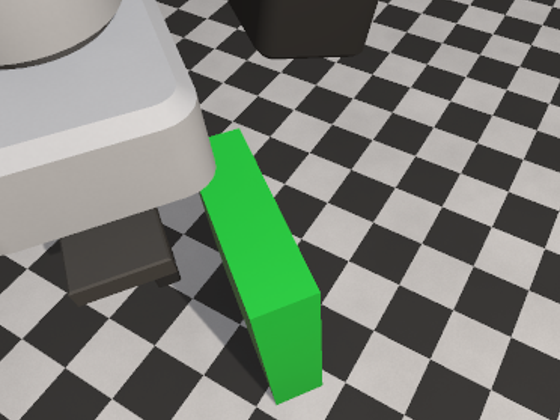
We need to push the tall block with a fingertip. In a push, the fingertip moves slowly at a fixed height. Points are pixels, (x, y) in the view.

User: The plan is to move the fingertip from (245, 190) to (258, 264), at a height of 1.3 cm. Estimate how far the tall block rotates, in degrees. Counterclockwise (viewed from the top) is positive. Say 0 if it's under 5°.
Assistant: 0
